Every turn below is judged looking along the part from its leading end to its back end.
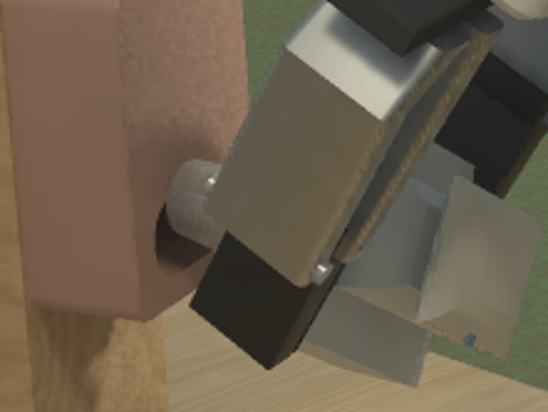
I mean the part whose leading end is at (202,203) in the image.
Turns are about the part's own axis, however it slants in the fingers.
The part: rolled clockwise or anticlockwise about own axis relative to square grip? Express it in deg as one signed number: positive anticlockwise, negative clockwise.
31
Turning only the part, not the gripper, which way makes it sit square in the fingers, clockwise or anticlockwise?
Clockwise
